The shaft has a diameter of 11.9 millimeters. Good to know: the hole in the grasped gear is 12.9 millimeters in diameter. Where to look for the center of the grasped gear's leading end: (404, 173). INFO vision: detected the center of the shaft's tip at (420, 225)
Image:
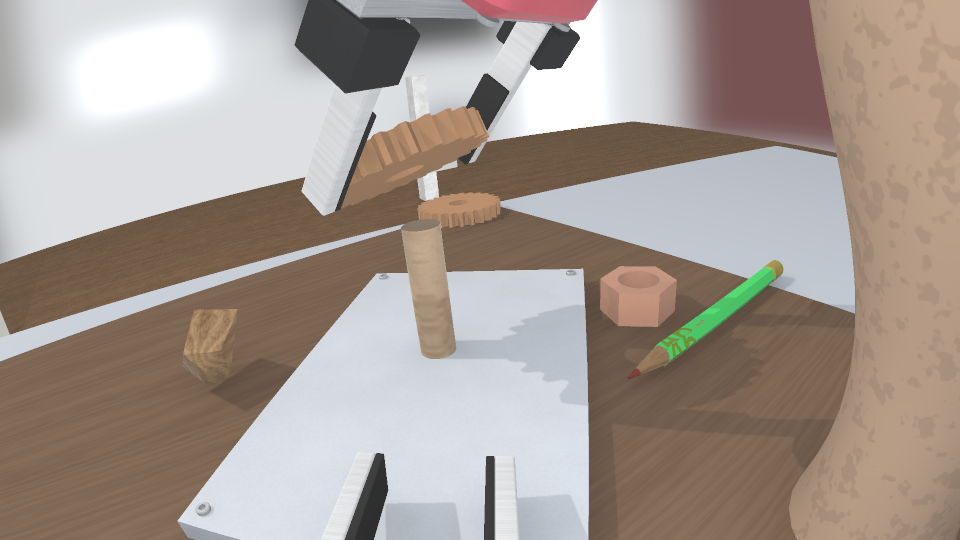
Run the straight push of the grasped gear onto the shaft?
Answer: No. Swing the grasped gear's rear end 16 deg right and 18 deg towards the camera, pivoting on its bottom. Shift the grasped gear 2.8 mm right and 3.0 mm towards the camera. Then guide it straight on.

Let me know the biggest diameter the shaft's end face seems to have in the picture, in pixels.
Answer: 39 px

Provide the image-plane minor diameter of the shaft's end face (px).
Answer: 11 px

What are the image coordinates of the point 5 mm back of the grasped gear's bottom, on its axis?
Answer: (397, 158)

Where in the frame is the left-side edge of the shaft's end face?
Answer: (401, 227)

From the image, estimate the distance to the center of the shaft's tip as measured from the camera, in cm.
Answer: 15.4 cm

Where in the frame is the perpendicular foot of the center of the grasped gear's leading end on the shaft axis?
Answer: (413, 174)

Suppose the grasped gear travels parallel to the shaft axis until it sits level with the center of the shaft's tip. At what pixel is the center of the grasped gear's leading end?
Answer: (411, 223)
